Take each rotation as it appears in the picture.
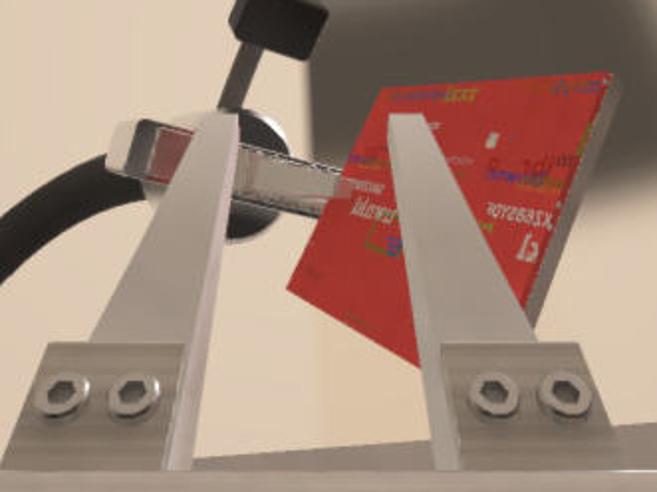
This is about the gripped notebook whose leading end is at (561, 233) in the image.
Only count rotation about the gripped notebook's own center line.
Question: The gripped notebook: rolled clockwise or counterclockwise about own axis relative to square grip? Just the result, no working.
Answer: Clockwise

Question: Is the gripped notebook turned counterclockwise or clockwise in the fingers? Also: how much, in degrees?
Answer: 14 deg clockwise
